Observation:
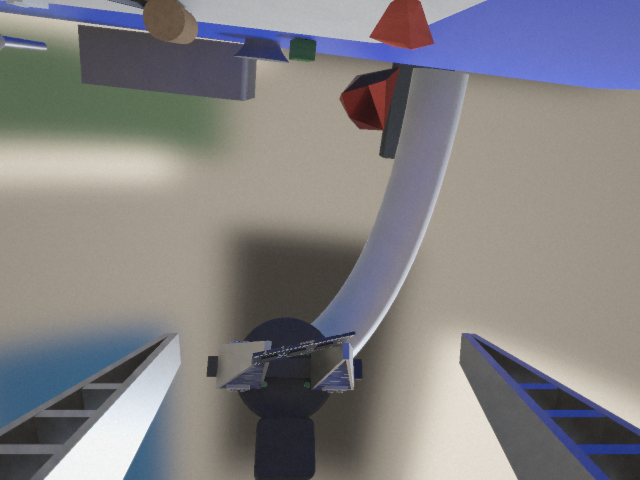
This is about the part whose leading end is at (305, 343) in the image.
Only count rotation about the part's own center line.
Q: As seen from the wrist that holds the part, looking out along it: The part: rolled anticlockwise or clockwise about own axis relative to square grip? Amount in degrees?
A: 13° clockwise
